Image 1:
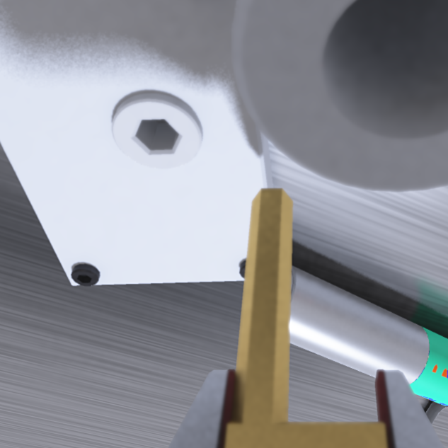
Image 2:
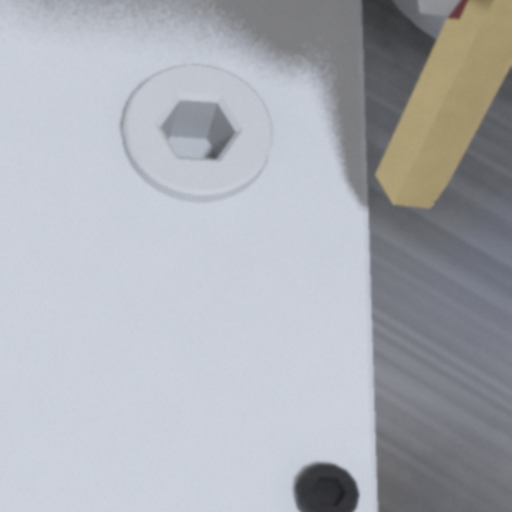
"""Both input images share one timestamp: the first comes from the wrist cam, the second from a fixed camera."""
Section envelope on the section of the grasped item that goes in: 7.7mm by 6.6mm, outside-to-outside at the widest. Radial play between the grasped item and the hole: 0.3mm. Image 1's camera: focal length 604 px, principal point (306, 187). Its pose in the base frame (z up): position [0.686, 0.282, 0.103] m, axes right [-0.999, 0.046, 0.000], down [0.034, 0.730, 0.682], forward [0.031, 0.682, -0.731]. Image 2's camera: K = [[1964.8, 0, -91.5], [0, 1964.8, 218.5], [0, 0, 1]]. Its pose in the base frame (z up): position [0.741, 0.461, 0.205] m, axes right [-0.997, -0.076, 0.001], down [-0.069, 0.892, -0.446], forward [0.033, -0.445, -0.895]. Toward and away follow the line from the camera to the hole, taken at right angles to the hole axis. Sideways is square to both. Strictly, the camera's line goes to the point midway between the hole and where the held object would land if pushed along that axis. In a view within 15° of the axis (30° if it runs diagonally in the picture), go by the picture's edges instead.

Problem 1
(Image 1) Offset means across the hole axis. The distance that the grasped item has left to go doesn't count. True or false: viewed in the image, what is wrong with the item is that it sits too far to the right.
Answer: True
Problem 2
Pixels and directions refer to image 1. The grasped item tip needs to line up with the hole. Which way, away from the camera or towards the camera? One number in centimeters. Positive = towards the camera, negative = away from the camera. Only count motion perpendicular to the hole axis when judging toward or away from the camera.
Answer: +0.33
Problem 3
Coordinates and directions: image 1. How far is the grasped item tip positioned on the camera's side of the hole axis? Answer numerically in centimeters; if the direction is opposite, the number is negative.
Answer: -0.33
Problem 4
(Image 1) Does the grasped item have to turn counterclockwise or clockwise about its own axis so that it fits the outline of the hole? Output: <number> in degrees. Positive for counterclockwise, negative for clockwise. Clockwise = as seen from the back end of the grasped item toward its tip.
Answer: +2.6
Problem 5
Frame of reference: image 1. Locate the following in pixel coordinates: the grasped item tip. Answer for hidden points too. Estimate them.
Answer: (272, 199)
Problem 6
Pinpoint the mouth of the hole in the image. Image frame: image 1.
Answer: (156, 137)
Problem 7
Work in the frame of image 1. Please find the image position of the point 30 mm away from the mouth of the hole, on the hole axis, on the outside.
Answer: (120, 260)
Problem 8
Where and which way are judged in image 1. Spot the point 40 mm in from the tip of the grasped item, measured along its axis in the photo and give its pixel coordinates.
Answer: (260, 400)
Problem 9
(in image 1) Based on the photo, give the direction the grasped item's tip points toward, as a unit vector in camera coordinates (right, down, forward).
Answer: [0.00, -0.68, 0.73]
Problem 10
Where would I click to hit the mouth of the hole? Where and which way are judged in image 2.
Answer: (198, 126)
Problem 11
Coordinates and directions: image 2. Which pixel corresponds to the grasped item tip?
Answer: (410, 180)
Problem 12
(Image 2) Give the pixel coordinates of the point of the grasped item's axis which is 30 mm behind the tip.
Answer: (485, 29)
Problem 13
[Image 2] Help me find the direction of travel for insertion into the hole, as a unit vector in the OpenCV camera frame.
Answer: [0.00, 0.45, 0.90]
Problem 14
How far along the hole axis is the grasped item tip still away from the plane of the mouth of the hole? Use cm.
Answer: 0.81 cm
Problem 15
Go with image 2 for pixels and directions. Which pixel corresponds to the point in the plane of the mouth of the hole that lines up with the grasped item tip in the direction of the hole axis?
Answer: (393, 215)
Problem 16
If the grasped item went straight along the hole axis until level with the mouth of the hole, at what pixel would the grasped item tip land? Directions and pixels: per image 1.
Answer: (274, 170)
